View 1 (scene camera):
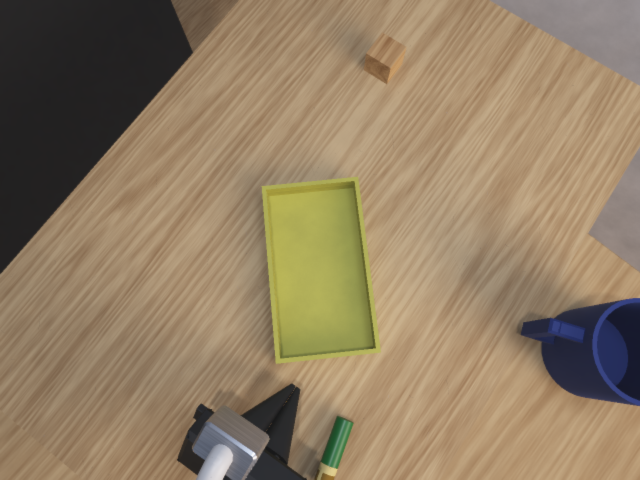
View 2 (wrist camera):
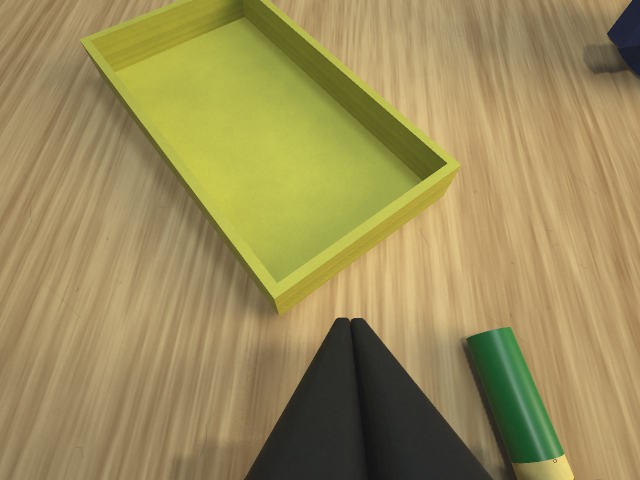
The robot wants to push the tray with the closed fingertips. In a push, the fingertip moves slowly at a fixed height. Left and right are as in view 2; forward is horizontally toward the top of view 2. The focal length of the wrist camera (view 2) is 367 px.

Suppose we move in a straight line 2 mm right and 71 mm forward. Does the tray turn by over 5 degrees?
Yes.

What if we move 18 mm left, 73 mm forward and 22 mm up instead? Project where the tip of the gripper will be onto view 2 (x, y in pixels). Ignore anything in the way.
(300, 121)
